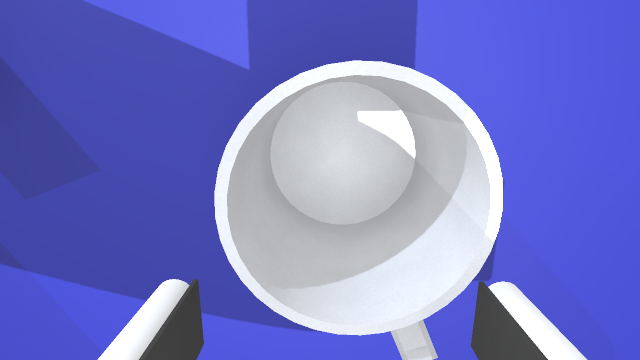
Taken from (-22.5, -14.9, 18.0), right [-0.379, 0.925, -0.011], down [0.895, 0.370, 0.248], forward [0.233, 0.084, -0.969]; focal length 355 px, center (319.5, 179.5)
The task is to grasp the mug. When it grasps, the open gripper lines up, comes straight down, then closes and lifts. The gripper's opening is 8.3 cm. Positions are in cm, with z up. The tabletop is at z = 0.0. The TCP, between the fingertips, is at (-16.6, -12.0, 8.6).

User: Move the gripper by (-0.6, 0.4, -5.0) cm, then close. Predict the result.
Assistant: It's held firmly, and lifts cleanly.

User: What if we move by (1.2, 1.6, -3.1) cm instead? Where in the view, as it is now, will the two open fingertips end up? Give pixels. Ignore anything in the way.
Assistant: (257, 302) and (464, 303)

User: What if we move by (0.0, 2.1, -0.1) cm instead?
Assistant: (267, 333) and (534, 335)

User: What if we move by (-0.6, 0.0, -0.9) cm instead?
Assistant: (215, 281) and (471, 283)
